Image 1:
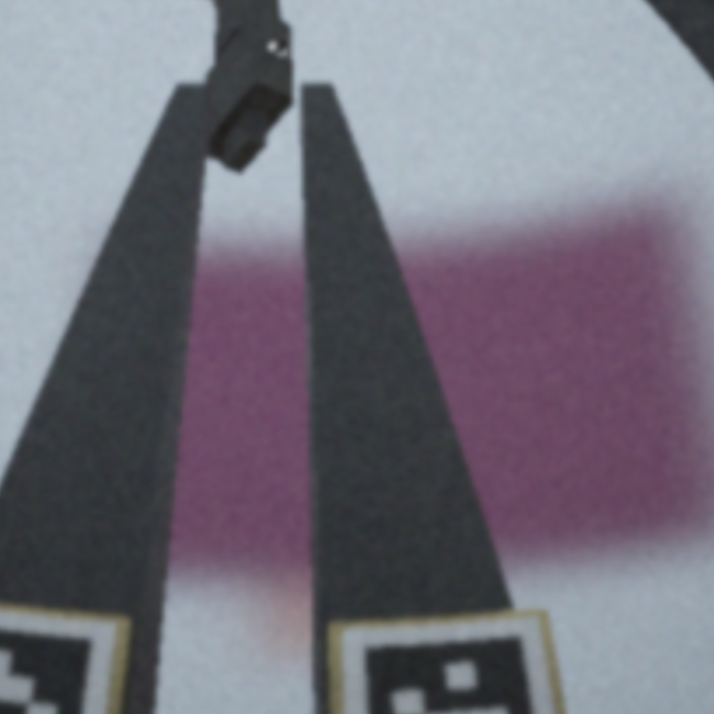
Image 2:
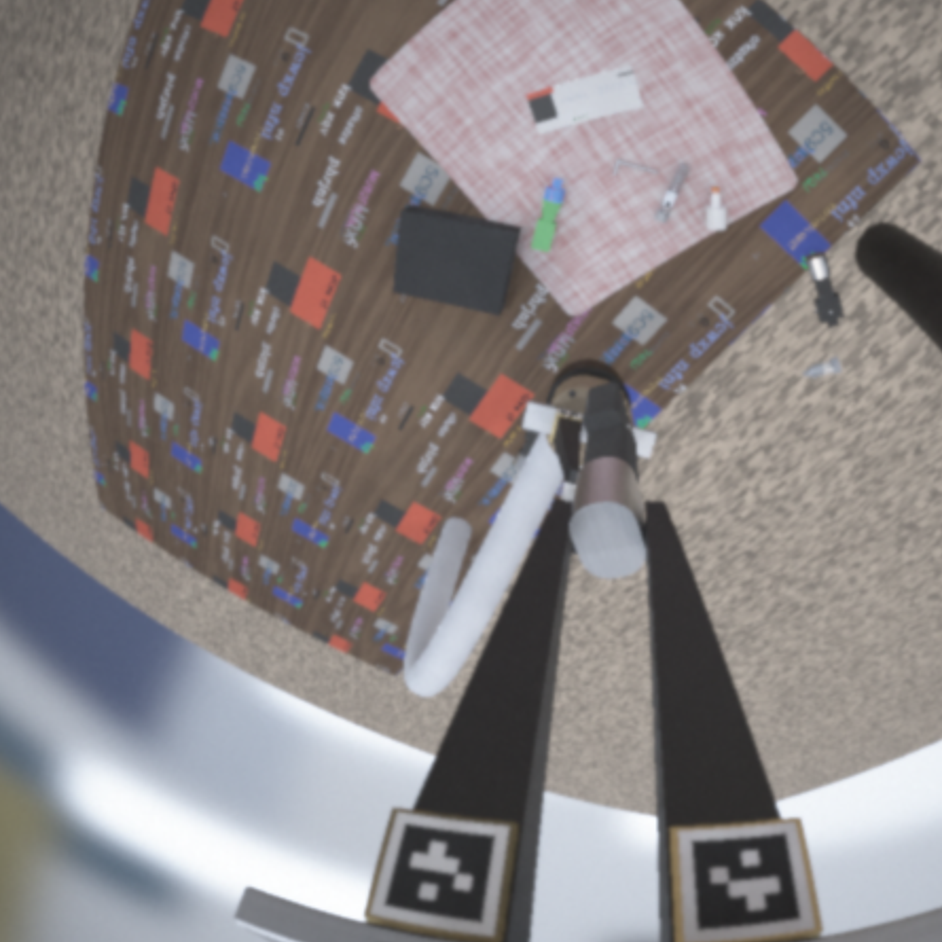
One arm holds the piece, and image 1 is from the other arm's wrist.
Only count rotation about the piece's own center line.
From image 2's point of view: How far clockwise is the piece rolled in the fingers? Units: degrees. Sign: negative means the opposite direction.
-16
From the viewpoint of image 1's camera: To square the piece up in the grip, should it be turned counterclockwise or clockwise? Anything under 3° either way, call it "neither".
counterclockwise
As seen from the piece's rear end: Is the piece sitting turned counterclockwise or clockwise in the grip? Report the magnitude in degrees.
counterclockwise, 16°
